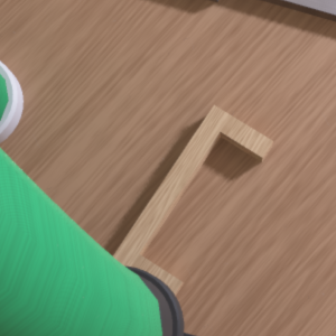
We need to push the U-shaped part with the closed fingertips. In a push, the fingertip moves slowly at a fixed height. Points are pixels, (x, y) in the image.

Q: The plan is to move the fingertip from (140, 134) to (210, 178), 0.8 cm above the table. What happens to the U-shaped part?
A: It slides, and turns clockwise by about 25° (seen from above).
